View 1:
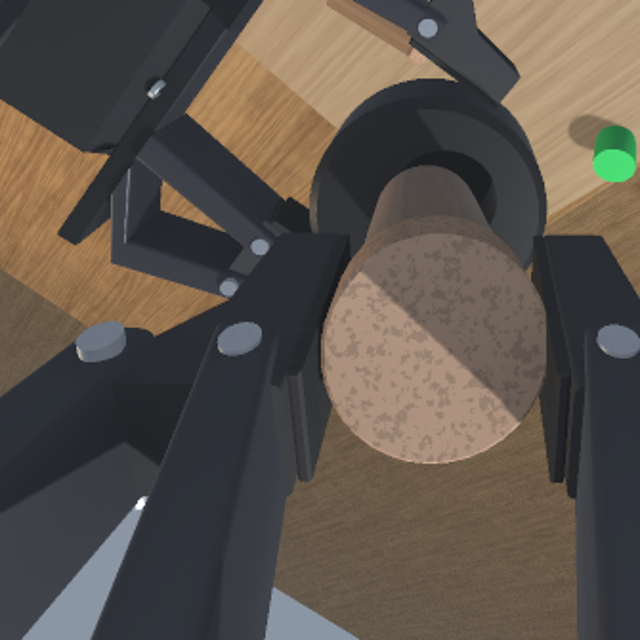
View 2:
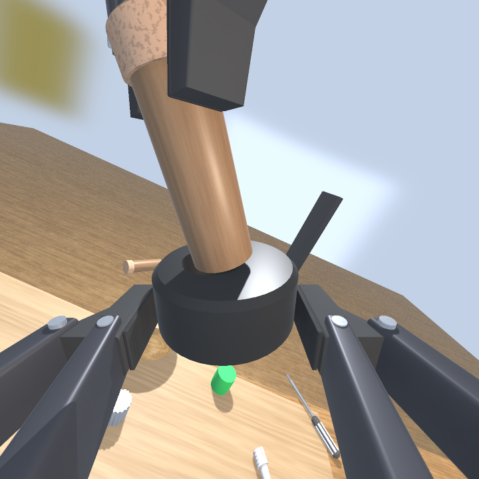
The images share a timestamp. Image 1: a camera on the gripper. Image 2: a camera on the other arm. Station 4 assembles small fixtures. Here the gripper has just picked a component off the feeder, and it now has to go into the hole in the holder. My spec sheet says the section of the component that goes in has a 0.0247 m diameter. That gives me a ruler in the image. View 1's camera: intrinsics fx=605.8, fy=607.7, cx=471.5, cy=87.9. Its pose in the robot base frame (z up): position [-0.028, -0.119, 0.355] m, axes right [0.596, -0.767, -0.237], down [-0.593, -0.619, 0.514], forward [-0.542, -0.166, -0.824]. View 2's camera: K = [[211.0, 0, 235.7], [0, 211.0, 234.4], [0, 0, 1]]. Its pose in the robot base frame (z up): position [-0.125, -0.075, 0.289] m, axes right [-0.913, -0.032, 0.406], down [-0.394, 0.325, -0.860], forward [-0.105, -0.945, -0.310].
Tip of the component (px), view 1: (426, 216)
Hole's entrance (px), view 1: (444, 200)
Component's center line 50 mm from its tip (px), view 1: (432, 284)
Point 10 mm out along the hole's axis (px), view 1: (443, 218)
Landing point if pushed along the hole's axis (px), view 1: (427, 210)
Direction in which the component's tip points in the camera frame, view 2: [0.21, 0.89, 0.39]
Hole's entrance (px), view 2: (212, 260)
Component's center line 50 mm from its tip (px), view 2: (186, 122)

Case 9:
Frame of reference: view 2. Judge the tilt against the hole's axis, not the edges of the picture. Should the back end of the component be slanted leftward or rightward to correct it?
It should be slanted rightward.

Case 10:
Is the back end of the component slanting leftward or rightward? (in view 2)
It slants leftward.
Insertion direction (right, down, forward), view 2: [0.00, 0.95, 0.33]

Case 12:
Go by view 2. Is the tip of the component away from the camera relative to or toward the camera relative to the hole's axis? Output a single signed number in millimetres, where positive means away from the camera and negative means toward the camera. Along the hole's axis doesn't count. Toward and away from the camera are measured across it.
-2.2

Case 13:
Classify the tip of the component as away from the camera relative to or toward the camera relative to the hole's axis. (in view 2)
Toward

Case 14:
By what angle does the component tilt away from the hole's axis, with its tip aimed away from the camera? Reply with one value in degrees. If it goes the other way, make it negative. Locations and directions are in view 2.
4
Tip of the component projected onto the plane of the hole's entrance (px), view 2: (223, 261)
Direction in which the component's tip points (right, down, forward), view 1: [-0.09, -0.01, 1.00]
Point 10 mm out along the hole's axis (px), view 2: (211, 238)
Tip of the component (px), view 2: (223, 255)

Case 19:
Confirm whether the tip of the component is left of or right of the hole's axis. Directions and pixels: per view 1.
Left

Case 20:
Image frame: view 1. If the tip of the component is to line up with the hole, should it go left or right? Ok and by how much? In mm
Right, 4.0 mm

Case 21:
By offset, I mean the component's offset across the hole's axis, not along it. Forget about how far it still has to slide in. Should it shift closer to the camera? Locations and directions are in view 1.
Yes

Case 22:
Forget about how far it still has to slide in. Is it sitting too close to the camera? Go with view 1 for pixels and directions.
No
